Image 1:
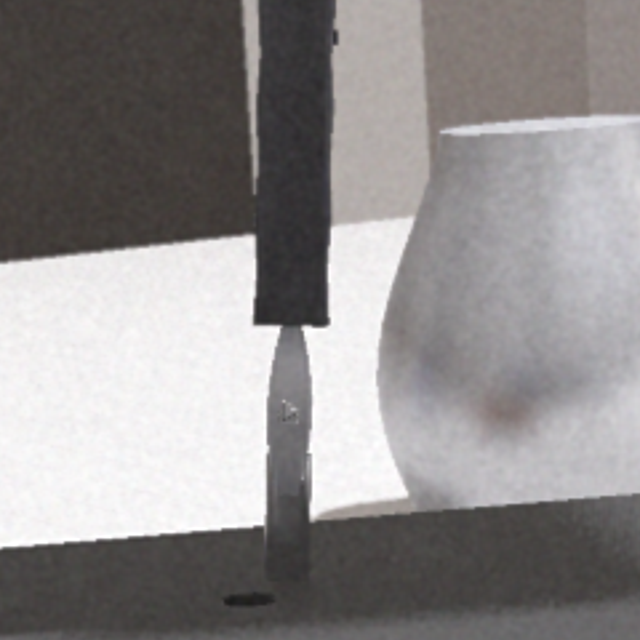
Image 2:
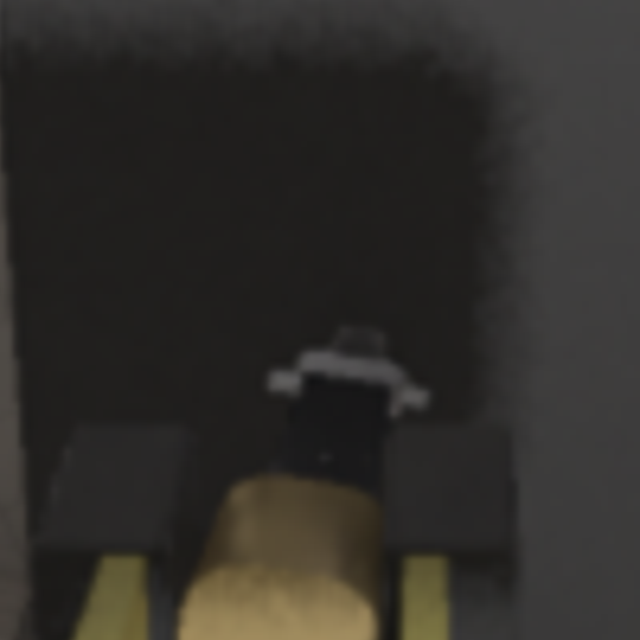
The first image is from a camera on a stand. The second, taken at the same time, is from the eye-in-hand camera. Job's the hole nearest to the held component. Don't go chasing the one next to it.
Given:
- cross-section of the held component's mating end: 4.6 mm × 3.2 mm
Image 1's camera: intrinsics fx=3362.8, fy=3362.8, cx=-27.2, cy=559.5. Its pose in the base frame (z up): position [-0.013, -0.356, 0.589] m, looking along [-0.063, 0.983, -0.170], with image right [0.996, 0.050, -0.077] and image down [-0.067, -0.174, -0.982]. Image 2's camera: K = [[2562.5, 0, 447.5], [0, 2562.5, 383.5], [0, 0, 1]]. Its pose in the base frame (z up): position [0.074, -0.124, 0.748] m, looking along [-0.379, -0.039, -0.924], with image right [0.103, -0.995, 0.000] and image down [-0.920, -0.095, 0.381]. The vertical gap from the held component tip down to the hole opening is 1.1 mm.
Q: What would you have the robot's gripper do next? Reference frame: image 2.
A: Swing the held component's back end 3.0° right and 4.7° farther from the camera, pivoting on its tip. Turn it 9.2° counterclockwise, as seen from its back end. Move the held component 1.0 mm right and 2.7 mm farther from the camera. Then push it straight in.
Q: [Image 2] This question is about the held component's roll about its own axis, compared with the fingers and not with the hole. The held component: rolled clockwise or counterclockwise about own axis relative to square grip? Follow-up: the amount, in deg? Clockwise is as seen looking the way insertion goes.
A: Can't tell exactly from this view: somewhere between 31.0° clockwise and 3.0° clockwise. I'd look again from closer, or from another side.
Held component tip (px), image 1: (286, 578)
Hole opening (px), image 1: (249, 599)
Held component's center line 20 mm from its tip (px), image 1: (292, 290)
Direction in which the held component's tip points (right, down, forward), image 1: [-0.01, 0.99, 0.12]
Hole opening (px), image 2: (369, 369)
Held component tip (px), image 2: (360, 343)
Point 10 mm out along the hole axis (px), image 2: (366, 415)
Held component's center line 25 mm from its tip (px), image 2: (334, 438)
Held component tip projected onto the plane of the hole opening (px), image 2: (361, 338)
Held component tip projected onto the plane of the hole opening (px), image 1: (287, 594)
